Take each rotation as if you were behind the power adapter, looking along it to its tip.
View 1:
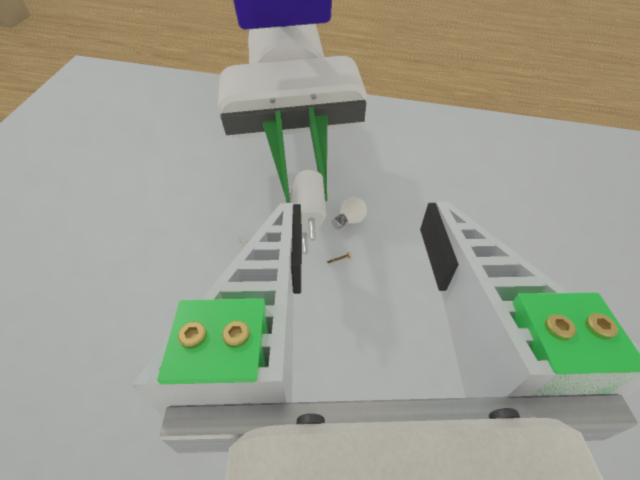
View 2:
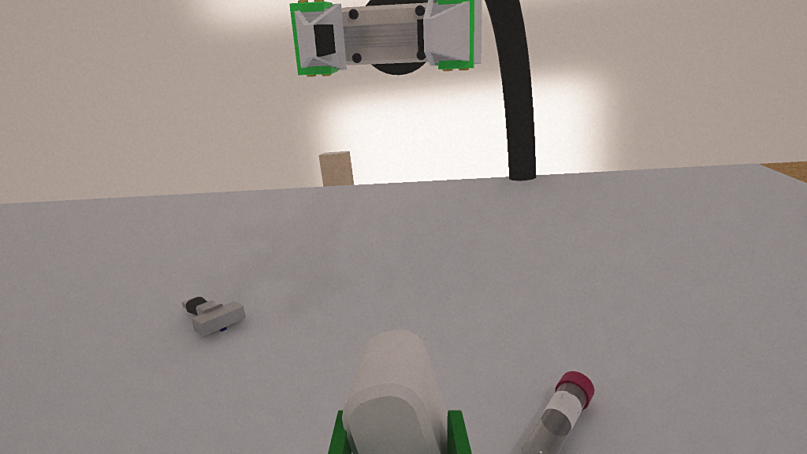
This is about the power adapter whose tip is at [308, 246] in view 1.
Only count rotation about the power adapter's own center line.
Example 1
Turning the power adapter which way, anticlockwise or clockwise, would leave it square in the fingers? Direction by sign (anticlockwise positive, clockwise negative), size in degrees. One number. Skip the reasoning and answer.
-17
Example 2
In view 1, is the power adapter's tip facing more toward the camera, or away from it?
toward
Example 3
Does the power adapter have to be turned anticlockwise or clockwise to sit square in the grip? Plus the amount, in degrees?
17° clockwise
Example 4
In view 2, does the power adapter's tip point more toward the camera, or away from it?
away
